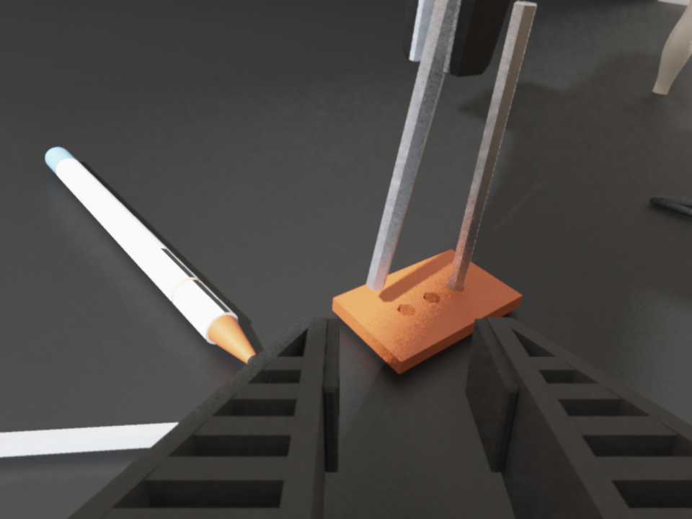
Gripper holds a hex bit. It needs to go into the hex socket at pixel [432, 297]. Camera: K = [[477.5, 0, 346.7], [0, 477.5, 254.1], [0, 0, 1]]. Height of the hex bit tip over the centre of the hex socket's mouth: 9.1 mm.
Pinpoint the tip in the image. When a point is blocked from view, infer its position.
(375, 285)
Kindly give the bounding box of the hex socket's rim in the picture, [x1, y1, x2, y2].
[423, 292, 440, 302]
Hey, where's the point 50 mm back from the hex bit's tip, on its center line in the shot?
(422, 106)
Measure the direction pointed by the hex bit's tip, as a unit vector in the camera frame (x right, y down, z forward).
[-0.13, 0.70, 0.70]
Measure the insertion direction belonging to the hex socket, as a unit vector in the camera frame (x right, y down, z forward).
[-0.07, 0.83, 0.56]
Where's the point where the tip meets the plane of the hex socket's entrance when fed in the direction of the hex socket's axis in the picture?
(372, 312)
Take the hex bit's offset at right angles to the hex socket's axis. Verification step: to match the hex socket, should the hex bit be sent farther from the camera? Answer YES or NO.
YES
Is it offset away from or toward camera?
Toward
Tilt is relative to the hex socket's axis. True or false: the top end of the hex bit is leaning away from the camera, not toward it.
False
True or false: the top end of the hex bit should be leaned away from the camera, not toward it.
True
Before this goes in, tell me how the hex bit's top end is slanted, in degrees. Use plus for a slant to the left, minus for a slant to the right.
-6°
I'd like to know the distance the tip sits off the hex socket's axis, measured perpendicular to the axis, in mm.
19.0 mm
